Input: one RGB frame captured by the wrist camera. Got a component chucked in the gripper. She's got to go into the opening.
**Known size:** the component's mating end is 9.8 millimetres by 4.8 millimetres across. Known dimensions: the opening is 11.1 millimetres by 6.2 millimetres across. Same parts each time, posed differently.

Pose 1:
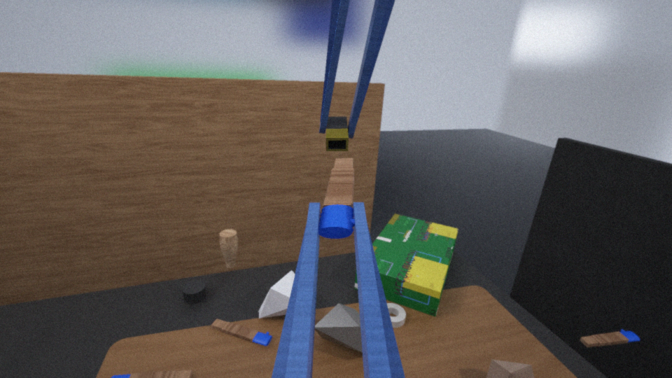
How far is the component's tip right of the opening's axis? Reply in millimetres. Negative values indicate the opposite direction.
4

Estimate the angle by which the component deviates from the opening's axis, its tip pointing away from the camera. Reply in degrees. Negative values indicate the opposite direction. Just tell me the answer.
5

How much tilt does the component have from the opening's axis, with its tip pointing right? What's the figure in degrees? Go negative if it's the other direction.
4

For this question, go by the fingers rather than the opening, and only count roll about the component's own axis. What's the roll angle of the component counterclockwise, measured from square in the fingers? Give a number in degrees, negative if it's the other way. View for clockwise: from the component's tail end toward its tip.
2

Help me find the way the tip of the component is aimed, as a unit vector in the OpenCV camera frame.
[0.08, -0.46, 0.88]

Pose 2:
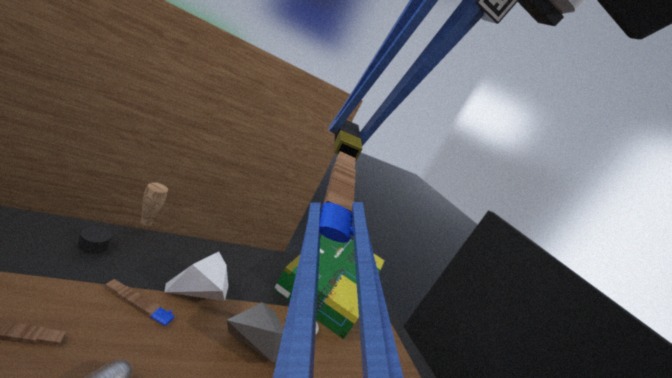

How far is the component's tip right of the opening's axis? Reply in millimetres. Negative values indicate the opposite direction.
-2

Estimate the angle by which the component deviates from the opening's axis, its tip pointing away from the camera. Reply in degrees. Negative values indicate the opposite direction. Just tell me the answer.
3

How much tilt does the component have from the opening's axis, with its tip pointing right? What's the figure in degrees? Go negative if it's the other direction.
5

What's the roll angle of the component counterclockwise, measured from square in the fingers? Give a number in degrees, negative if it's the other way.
-25

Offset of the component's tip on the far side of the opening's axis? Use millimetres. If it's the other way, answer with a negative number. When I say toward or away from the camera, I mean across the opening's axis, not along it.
-1

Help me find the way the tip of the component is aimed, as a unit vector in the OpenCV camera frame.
[0.09, -0.50, 0.86]

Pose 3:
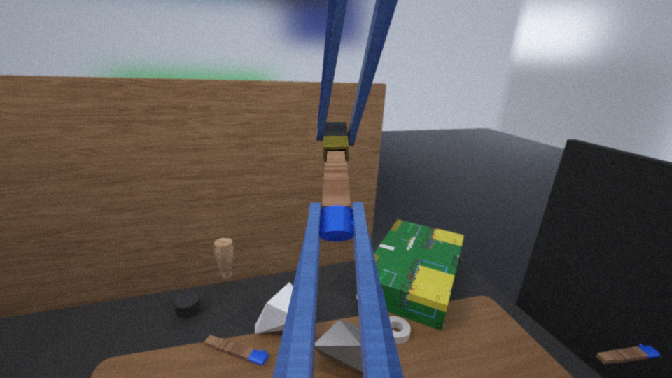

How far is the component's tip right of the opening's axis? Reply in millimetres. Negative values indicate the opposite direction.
0

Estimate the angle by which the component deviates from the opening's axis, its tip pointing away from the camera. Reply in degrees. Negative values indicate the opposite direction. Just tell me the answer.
0

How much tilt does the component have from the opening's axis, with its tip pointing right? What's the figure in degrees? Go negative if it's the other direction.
0

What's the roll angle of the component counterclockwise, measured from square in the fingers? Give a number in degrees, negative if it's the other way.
0

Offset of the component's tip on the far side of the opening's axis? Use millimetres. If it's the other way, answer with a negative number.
0

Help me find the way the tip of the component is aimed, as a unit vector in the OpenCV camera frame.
[0.00, -0.54, 0.84]

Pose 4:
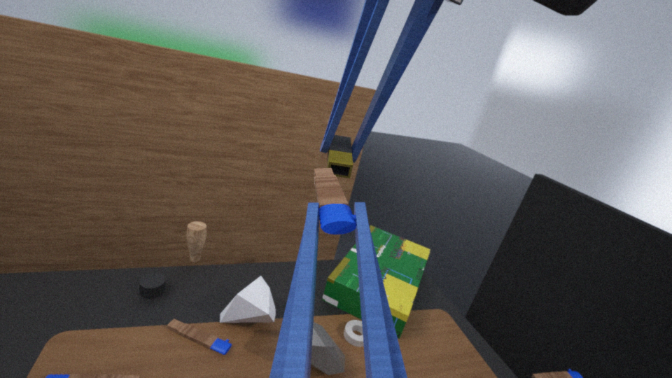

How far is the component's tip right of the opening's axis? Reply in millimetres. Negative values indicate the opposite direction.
-10

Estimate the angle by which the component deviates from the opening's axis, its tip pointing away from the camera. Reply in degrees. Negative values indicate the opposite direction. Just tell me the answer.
13

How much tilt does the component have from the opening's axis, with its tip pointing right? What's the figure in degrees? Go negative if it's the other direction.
-7

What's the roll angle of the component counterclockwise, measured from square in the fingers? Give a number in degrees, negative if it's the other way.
0

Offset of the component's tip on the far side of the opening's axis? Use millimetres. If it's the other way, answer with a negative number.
-1

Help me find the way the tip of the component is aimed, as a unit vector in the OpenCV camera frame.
[-0.13, -0.35, 0.93]

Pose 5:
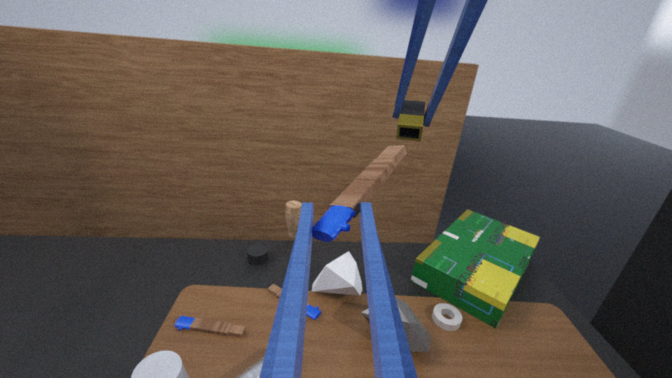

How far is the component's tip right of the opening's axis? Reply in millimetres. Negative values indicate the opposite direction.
-5

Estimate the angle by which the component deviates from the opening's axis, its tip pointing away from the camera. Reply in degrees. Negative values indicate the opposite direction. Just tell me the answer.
-7

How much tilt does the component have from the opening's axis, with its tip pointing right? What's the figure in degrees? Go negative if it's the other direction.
19

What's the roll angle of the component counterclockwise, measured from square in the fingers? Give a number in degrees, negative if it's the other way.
24

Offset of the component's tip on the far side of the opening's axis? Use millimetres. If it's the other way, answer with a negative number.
0

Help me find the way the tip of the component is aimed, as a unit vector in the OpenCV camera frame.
[0.56, -0.57, 0.61]

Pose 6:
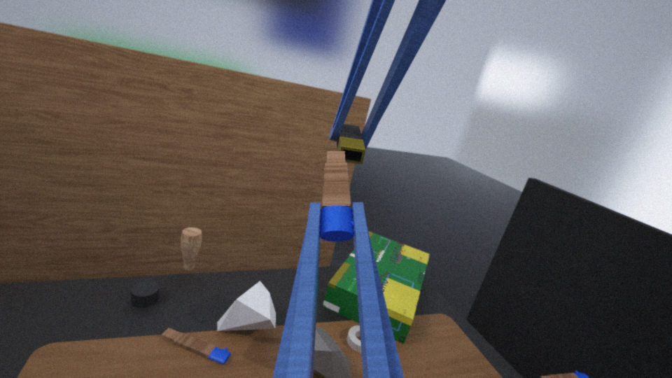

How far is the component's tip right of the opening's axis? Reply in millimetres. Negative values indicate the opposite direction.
-9

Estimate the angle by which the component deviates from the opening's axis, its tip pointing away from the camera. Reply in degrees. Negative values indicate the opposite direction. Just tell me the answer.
-1

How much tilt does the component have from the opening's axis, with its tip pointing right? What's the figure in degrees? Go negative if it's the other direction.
2

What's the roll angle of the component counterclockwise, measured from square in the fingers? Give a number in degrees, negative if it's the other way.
0

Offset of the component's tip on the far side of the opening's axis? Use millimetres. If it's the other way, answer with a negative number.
-3

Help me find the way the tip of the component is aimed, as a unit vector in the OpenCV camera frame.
[0.00, -0.54, 0.84]

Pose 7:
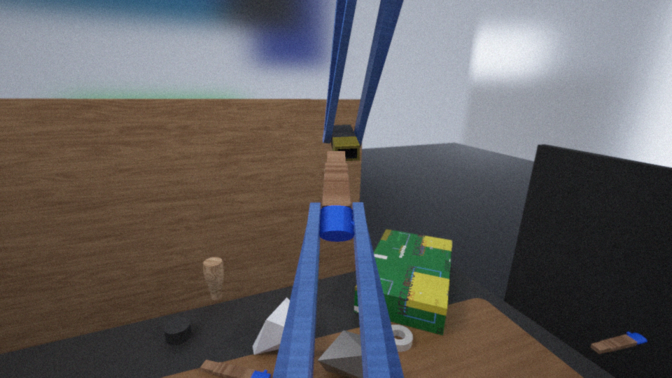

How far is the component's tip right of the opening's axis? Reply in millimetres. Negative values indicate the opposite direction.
-6

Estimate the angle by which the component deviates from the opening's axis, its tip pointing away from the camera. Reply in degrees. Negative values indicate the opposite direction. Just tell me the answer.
-2

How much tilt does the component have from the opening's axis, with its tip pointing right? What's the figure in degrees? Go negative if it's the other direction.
6

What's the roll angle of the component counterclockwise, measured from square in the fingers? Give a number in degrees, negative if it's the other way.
-2

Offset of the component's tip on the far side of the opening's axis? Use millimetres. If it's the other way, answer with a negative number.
-2

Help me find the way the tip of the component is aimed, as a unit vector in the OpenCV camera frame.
[0.00, -0.54, 0.84]
